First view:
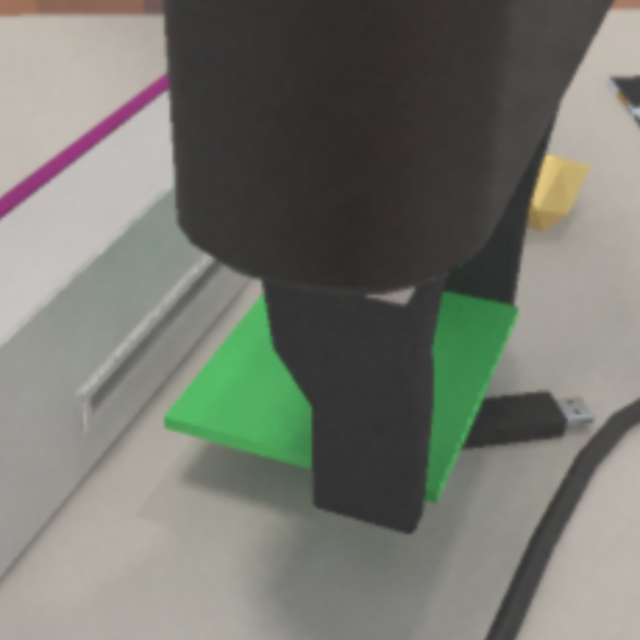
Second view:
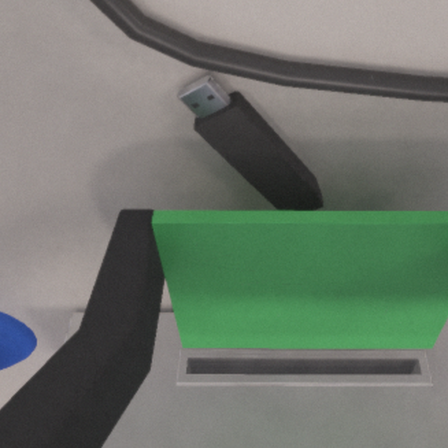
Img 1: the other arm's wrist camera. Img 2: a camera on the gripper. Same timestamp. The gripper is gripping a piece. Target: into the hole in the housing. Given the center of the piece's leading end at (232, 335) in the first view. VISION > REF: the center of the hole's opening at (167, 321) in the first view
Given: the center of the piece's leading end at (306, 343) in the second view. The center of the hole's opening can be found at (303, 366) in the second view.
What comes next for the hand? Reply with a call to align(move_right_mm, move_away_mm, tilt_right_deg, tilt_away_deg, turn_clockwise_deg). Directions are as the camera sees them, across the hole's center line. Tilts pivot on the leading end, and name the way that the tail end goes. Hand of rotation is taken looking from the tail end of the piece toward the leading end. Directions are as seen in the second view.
align(-0.2, 0.4, 0, 0, 0)

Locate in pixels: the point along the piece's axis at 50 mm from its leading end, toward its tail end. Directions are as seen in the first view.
(454, 388)

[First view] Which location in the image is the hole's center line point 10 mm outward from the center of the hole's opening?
(207, 331)

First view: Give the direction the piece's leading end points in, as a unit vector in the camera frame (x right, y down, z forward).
[-0.91, -0.22, 0.35]

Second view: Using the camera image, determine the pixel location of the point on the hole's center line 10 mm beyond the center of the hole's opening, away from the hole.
(305, 351)

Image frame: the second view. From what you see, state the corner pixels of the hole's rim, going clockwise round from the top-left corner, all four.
(187, 357), (418, 358), (422, 374), (185, 374)

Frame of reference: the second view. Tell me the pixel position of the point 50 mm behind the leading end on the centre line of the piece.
(320, 234)

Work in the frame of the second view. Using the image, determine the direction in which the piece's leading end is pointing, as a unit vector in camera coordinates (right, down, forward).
[0.00, 0.73, 0.68]

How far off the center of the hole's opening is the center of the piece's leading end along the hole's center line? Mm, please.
16.3 mm

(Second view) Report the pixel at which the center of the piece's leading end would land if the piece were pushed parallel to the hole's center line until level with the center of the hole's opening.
(303, 367)

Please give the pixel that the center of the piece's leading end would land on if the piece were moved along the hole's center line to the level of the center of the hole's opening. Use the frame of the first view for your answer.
(166, 320)
